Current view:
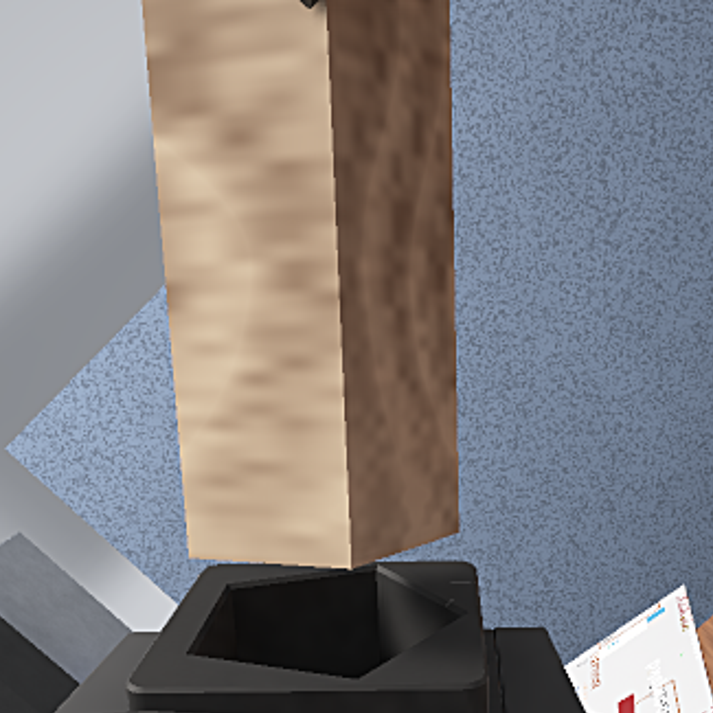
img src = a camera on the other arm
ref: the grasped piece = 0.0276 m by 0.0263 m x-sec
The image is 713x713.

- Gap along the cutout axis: 9.1 mm
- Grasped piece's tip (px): (321, 535)
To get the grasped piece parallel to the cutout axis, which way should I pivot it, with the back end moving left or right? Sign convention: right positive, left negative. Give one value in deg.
0
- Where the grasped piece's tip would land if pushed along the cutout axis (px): (326, 614)
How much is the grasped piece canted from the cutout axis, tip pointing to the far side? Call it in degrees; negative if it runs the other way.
-6
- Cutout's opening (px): (324, 614)
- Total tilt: 6 deg
